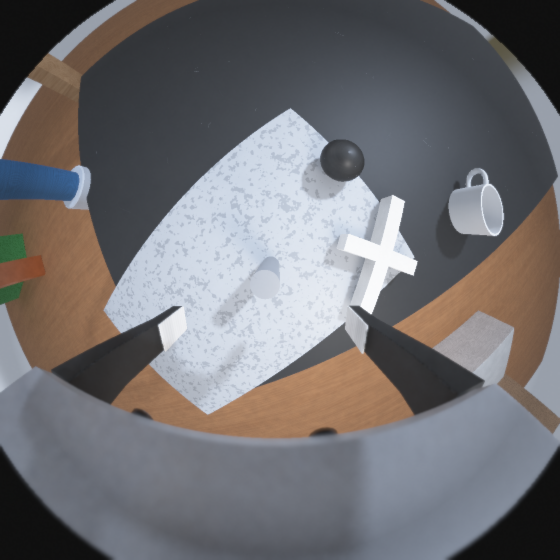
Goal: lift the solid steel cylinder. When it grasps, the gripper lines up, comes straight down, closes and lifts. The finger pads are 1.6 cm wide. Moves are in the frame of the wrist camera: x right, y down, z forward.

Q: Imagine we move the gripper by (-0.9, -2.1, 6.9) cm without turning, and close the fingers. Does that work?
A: Yes

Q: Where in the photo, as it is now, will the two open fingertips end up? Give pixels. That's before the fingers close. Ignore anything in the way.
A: (207, 283) and (313, 282)

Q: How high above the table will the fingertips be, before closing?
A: 8.7 cm

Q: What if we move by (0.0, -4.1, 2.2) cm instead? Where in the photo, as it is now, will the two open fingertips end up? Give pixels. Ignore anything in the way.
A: (197, 257) and (336, 256)

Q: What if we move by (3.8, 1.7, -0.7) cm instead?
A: (239, 349) and (399, 341)
